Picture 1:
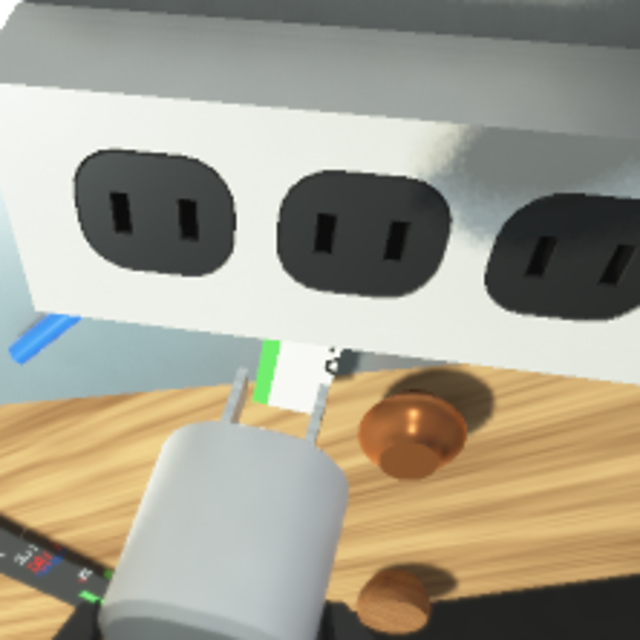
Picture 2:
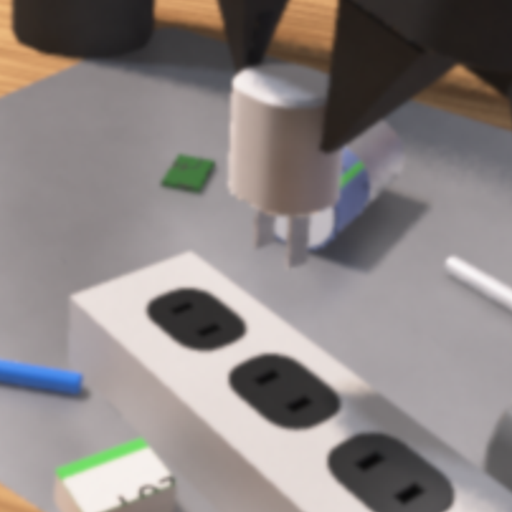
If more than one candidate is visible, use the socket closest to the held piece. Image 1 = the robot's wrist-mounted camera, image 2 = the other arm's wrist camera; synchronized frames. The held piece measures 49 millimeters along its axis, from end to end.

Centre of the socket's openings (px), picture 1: [360, 239]
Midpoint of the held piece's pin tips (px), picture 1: [282, 388]
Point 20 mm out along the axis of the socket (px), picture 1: [348, 318]
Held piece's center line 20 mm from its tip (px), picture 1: [251, 489]
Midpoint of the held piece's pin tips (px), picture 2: [279, 255]
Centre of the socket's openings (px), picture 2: [283, 390]
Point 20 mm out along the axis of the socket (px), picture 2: [291, 329]
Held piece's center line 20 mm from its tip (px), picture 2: [283, 186]
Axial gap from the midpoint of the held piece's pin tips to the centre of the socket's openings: 38.0 mm
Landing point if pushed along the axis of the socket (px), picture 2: [265, 371]
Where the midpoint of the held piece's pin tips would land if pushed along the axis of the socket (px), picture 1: [314, 229]
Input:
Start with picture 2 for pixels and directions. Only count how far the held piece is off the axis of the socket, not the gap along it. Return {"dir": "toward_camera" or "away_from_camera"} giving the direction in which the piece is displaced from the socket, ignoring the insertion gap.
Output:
{"dir": "away_from_camera"}
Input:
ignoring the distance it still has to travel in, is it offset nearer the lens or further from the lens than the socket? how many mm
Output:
further from the lens, 6.3 mm
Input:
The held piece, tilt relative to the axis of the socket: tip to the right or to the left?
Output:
Right
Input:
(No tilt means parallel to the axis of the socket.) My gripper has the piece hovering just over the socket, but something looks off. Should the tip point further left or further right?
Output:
Further left.
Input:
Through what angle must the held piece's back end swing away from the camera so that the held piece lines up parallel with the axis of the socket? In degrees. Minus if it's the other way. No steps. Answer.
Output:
-3.3
